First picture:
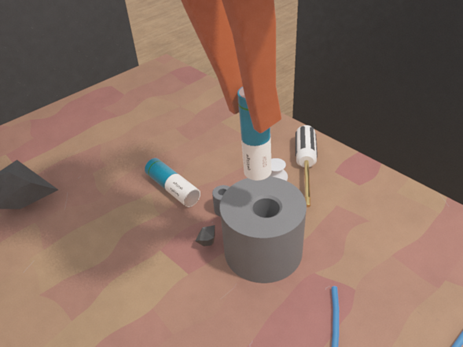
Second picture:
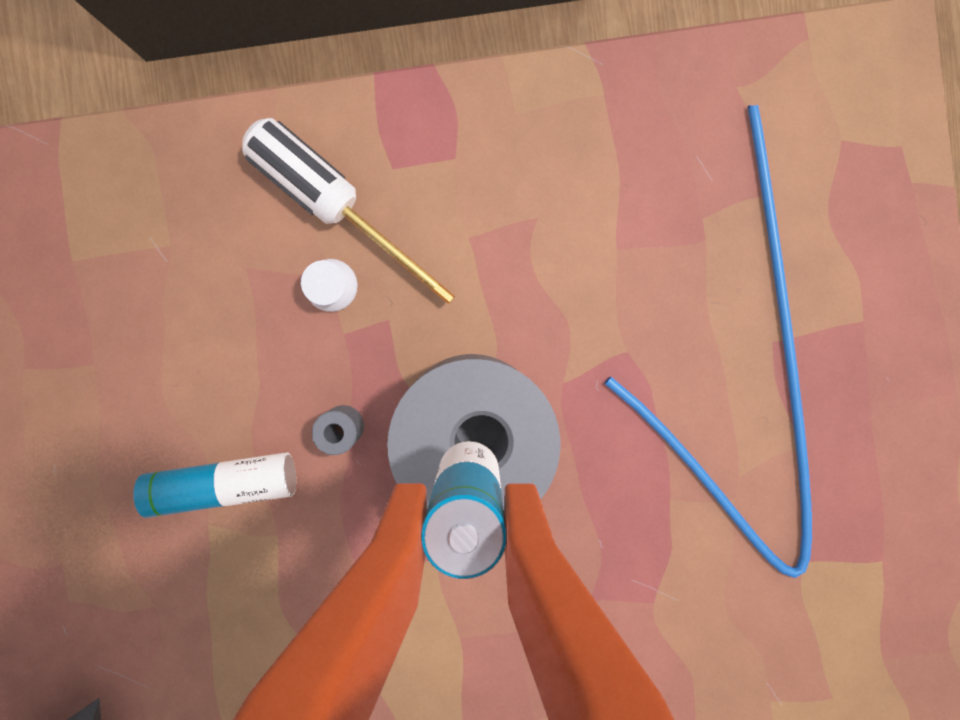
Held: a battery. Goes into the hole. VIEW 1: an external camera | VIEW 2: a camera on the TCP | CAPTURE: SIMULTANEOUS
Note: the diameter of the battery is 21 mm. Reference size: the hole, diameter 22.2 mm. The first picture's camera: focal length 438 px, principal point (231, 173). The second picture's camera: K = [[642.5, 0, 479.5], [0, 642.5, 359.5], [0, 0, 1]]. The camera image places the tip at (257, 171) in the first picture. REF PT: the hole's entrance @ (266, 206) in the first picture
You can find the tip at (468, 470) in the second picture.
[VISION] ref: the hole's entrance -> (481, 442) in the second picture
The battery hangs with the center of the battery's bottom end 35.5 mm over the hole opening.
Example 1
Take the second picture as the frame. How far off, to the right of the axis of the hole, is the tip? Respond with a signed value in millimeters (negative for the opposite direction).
-5.7

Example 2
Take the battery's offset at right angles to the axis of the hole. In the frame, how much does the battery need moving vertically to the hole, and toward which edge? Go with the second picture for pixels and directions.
3.7 mm, toward the top edge

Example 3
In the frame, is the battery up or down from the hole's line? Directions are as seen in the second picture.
It's down from the line in the frame.

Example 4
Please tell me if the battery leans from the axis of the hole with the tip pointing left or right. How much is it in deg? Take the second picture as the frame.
2° right

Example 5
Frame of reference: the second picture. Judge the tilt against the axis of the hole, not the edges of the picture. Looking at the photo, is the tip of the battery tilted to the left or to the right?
To the right.

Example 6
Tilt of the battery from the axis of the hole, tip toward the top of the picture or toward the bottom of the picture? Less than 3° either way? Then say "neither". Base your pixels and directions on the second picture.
neither

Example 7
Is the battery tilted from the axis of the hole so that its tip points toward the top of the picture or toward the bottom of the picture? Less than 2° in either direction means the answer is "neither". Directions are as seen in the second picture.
neither
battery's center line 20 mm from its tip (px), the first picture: (256, 151)
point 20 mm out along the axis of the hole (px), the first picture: (266, 188)
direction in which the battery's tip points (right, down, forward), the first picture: [0.08, 0.76, 0.65]
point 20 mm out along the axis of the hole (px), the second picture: (483, 451)
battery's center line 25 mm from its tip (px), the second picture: (467, 489)
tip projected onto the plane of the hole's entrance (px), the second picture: (467, 451)
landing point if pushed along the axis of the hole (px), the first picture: (258, 204)
